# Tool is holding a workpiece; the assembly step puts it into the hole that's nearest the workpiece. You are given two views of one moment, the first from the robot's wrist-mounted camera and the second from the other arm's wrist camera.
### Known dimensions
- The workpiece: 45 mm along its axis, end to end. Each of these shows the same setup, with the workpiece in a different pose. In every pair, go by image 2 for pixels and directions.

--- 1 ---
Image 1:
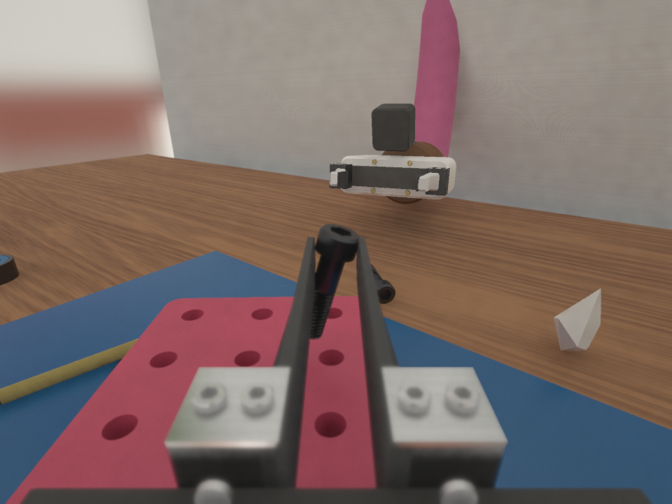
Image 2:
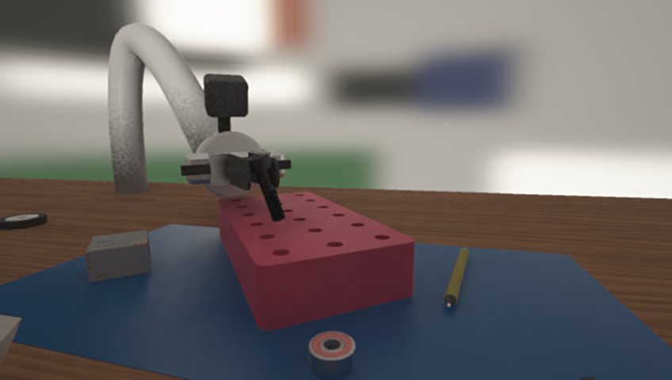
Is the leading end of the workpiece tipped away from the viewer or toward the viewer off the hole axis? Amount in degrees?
3.7 degrees away
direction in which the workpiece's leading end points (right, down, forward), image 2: [0.27, 0.92, 0.28]

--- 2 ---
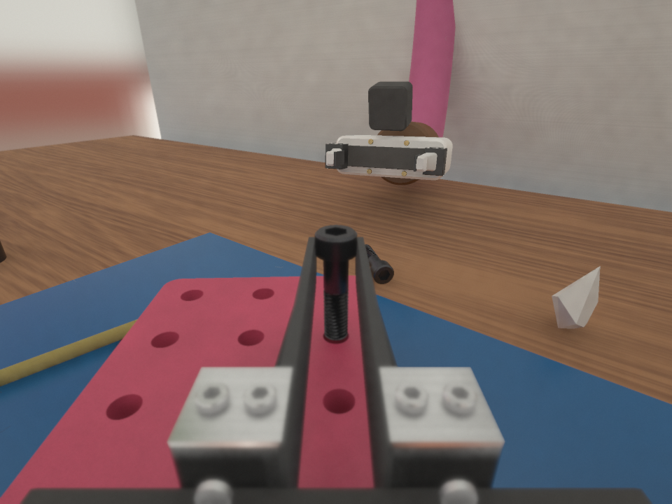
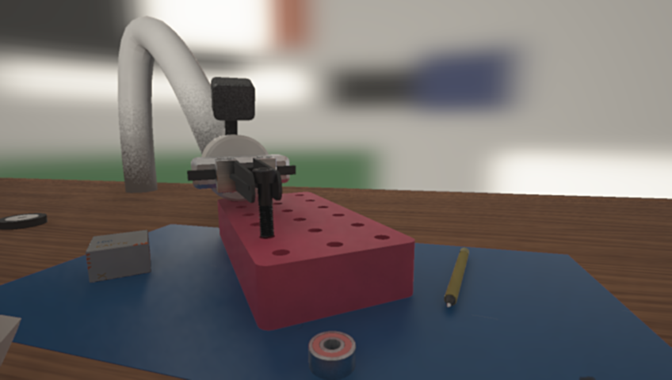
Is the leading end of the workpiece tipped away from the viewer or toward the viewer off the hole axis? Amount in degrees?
0.1 degrees away
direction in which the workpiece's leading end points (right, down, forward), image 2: [0.01, 0.98, 0.17]

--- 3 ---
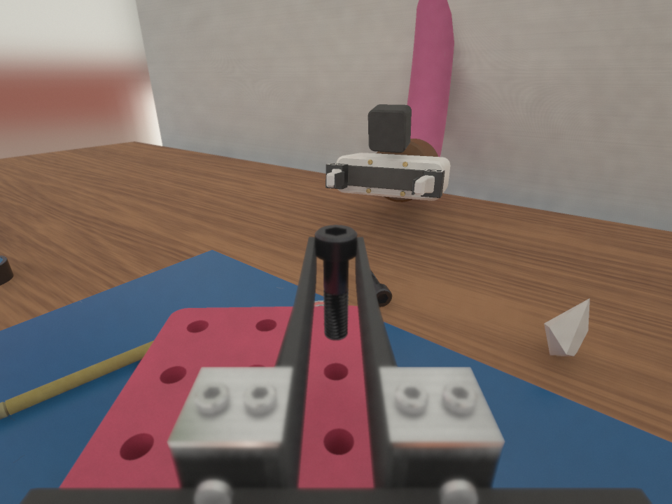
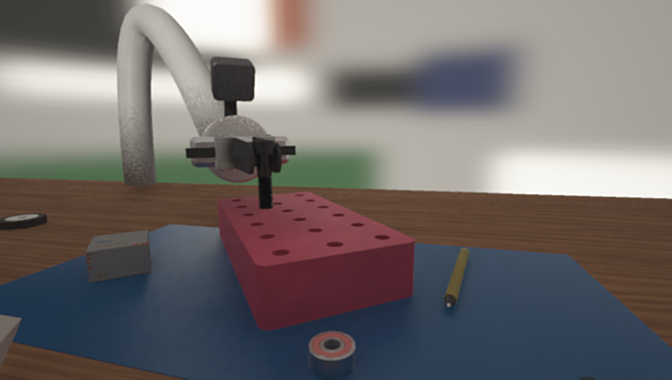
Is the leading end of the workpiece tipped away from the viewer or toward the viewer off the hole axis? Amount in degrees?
0.0 degrees
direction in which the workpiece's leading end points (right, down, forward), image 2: [0.01, 0.99, 0.17]

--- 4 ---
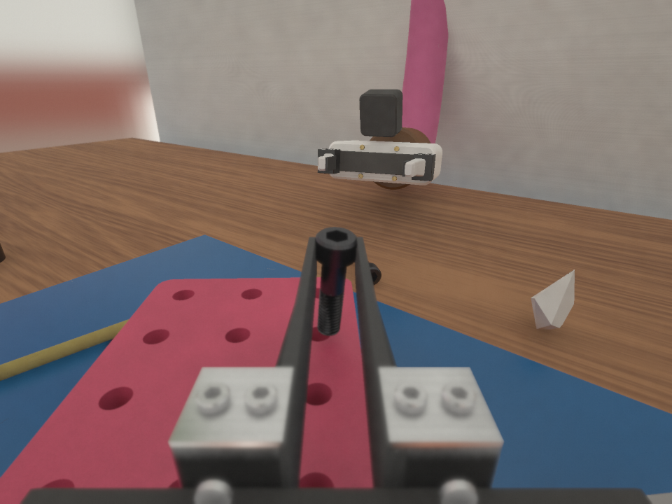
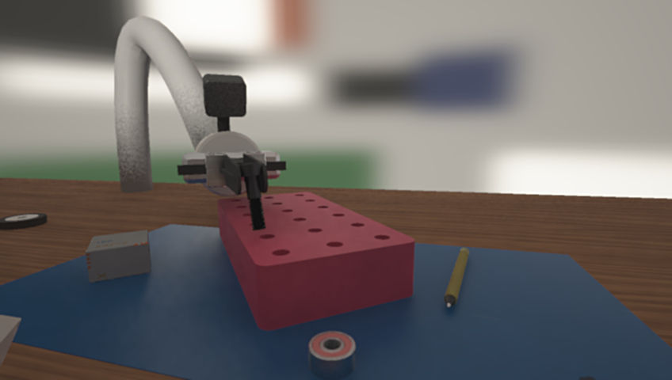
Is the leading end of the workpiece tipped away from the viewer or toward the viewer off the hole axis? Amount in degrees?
7.3 degrees toward
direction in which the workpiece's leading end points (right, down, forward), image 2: [0.13, 0.99, 0.07]

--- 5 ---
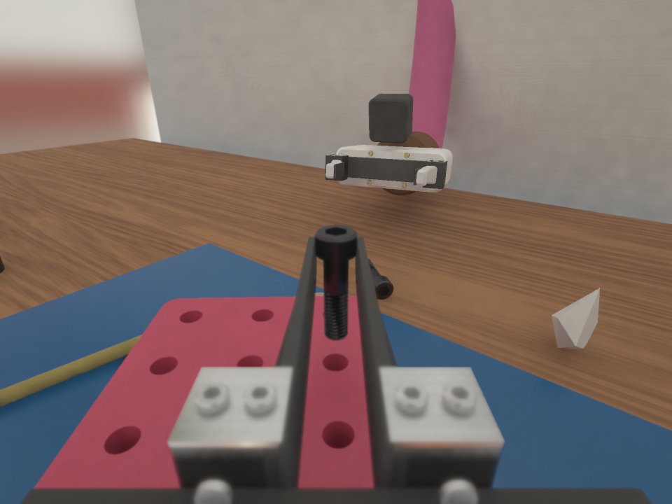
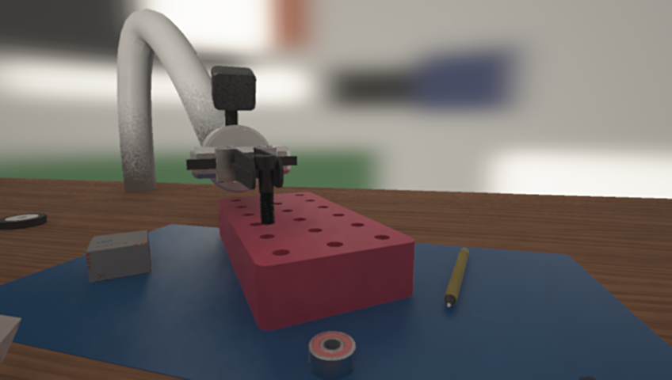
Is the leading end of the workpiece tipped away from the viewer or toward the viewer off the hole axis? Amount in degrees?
0.0 degrees
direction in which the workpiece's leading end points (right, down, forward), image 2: [0.01, 0.99, 0.17]
